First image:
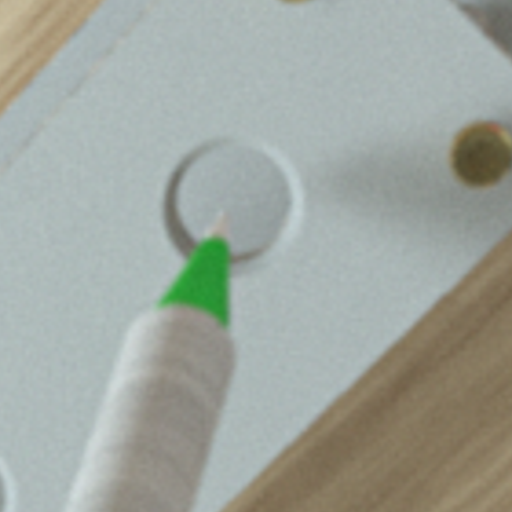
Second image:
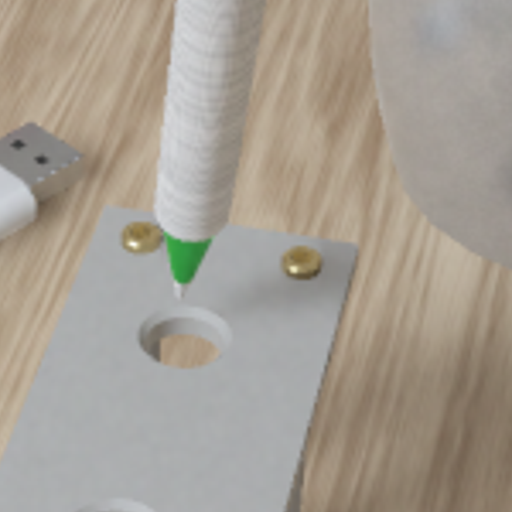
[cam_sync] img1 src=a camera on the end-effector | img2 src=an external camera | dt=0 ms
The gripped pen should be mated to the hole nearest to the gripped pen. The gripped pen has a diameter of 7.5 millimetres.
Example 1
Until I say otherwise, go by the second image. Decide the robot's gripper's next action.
Tilt the gripped pen's tail end 3° left and 19° away from the camera, pivoting on its leading end. Shift the gripped pen 0.6 mm right. Then push it straight in.
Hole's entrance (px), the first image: (233,207)
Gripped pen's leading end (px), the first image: (225,216)
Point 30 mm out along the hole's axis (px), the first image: (214,321)
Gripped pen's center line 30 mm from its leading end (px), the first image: (141,473)
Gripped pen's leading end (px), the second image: (180,295)
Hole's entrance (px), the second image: (184,336)
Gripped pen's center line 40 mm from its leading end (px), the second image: (212,66)
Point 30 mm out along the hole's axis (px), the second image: (193,103)
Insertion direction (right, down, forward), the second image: [0.02, 0.67, 0.74]
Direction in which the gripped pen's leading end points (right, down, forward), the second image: [-0.01, 0.39, 0.92]
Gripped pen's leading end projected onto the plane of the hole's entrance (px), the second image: (178,334)
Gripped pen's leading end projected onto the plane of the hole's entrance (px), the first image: (228,198)

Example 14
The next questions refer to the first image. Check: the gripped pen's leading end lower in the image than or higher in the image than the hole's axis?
Higher

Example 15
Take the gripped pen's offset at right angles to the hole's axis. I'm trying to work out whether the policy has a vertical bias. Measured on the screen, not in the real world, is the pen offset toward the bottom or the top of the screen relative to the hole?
Top
